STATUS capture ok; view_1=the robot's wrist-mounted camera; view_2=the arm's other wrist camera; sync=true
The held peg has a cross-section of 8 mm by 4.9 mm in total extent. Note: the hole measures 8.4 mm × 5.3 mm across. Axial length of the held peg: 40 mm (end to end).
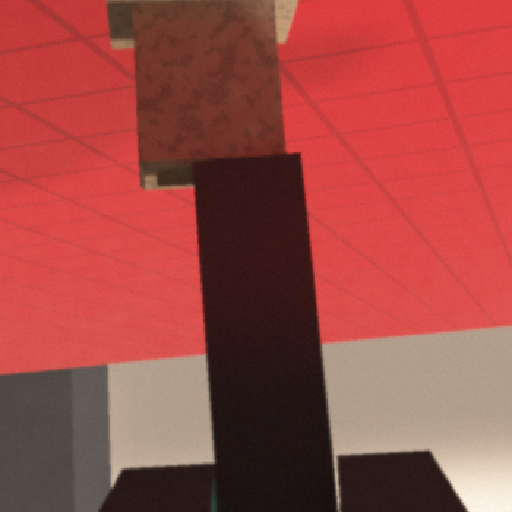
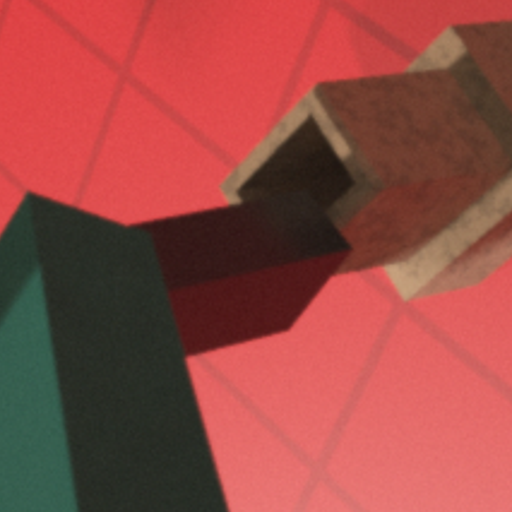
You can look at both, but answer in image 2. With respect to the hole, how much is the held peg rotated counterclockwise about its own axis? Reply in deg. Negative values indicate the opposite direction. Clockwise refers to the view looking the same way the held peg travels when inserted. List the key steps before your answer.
Across its leading end, its midline runs from (274, 232) to (320, 291)
Matched to the hole, that would run from (277, 229) to (317, 294)
So it's rolled about 7° counterclockwise
Answer: 7
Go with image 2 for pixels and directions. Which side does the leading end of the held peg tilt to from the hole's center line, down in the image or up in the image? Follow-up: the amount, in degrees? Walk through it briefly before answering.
Leading end at (297, 261)
10 mm back along its center line: (183, 287)
If it were straight, that would be at (183, 283)
The difference has a component of 4.0 px down in the image
At about 16.91 px/mm, that's 4.0 / 16.91 = 0.2 mm
Its back end leans asin(0.2 / 10) = 1° that way, so its leading end points up in the image
Answer: up, 1°
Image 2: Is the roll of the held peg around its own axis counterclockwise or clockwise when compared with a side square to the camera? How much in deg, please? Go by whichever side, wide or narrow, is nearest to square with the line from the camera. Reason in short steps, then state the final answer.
Across its leading end, its midline runs from (274, 232) to (320, 291)
Square to the camera, that would run from (287, 223) to (307, 299)
So it's rolled about 31° counterclockwise
Answer: counterclockwise, 31°
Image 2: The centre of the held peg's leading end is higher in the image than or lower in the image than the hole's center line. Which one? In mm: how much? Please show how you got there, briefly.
Leading end at (297, 261), hole at (293, 187)
Gap along the axis ≈ 0.3 mm
Pushed straight in, it lands at (300, 260)
Its miss has a component of 73.4 px down in the image
Scale that way ≈ 15.99 px/mm
Offset = 73.4 / 15.99 = 4.6 mm
Answer: lower, 4.6 mm
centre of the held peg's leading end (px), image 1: (248, 165)
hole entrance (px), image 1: (210, 176)
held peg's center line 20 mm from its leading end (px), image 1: (273, 442)
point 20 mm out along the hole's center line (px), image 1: (226, 442)
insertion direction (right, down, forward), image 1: [-0.07, -0.96, 0.28]
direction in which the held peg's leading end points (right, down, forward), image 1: [-0.09, -0.95, 0.29]
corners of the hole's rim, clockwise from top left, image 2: (311, 113), (356, 183), (276, 259), (235, 191)
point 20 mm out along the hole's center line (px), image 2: (51, 225)
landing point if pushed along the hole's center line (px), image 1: (247, 162)
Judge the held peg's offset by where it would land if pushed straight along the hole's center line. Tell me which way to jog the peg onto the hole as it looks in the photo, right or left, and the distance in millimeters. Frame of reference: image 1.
Left, 2.9 millimeters
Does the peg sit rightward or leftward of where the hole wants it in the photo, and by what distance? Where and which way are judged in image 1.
Rightward, 2.9 mm
